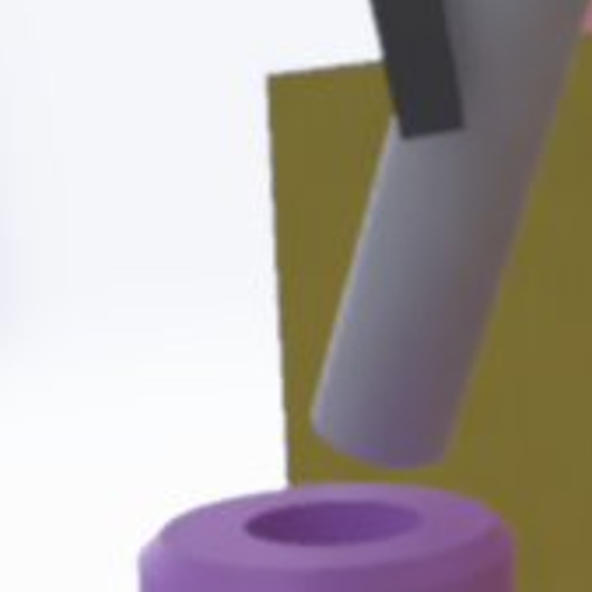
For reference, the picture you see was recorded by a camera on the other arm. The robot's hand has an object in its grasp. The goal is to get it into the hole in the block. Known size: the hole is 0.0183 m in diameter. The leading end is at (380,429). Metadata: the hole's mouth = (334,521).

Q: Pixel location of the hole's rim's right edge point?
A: (423,518)

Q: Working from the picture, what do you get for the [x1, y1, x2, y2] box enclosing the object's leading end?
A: [312, 393, 447, 467]

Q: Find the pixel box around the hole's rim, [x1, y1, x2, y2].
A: [244, 500, 423, 545]

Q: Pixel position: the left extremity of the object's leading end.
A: (311,415)

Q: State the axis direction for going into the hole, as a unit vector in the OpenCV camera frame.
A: [0.00, 0.99, 0.13]

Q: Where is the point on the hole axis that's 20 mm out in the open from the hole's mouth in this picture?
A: (330,329)

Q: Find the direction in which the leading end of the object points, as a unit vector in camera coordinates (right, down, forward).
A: [-0.32, 0.87, 0.37]

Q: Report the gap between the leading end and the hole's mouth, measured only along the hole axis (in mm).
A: 5.2 mm

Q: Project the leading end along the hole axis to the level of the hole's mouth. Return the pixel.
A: (381,471)

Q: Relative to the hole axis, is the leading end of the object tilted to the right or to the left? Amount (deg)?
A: left, 15°

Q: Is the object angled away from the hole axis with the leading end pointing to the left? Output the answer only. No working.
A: yes

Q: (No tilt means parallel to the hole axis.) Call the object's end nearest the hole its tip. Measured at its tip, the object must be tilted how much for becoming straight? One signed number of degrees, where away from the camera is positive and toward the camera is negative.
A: -19°

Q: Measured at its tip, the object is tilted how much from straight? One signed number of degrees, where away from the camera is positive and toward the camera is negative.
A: +19°

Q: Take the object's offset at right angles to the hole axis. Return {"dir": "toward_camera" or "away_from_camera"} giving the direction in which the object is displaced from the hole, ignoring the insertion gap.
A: {"dir": "away_from_camera"}
